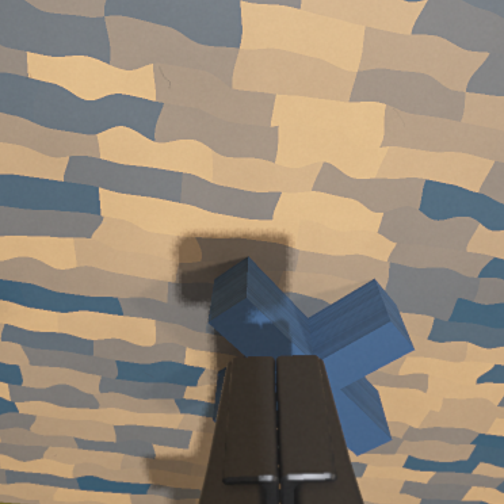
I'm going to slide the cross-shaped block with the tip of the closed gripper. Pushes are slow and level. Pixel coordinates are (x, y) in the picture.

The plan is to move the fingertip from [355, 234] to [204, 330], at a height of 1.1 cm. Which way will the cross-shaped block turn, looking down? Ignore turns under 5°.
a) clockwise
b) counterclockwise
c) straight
b
